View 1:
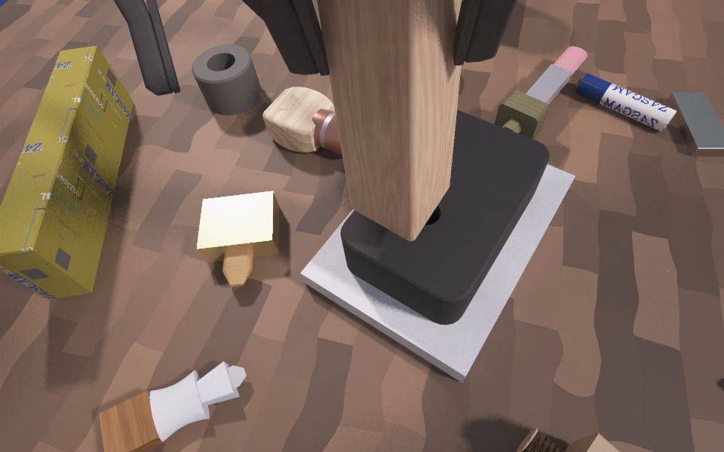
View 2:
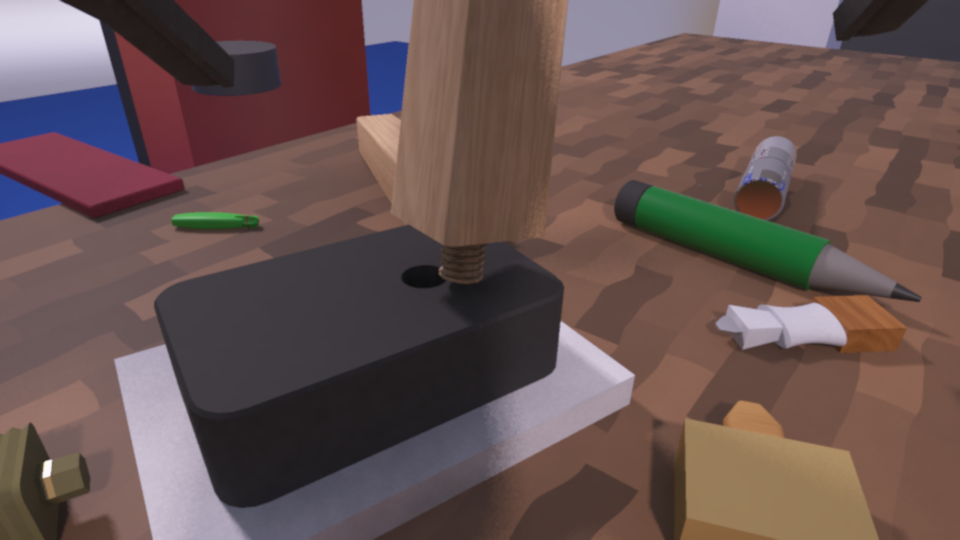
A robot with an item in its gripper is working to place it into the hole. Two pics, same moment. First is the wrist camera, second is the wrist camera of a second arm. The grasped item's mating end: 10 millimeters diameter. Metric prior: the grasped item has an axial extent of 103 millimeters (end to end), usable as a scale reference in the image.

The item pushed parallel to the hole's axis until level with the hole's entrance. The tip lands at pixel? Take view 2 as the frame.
(461, 284)
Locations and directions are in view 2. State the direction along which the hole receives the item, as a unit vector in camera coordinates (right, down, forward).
[-0.02, 0.87, 0.50]
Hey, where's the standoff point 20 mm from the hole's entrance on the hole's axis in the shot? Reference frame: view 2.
(421, 193)
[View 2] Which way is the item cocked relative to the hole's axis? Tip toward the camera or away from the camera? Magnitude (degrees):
toward, 9°
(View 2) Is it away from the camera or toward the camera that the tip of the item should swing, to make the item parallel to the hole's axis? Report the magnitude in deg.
away, 9°
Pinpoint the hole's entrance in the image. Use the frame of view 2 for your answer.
(424, 276)
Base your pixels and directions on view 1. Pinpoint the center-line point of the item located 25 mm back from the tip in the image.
(399, 175)
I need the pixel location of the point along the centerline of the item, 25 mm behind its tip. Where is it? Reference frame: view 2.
(472, 162)
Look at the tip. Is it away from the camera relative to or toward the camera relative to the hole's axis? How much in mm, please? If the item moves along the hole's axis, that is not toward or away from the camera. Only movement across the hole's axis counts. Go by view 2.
toward, 3.9 mm
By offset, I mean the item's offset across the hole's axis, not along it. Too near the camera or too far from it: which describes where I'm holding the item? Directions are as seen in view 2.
Too near the camera.
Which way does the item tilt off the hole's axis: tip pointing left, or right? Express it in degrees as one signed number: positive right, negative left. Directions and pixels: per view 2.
-6
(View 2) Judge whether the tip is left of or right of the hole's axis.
right
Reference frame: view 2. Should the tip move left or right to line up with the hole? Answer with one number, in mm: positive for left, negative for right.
8.0
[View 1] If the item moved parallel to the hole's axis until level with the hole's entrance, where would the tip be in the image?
(400, 213)
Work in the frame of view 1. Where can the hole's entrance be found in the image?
(425, 212)
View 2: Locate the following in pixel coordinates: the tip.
(461, 276)
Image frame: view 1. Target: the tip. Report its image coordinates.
(400, 209)
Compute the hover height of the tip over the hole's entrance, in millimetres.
2.2 mm
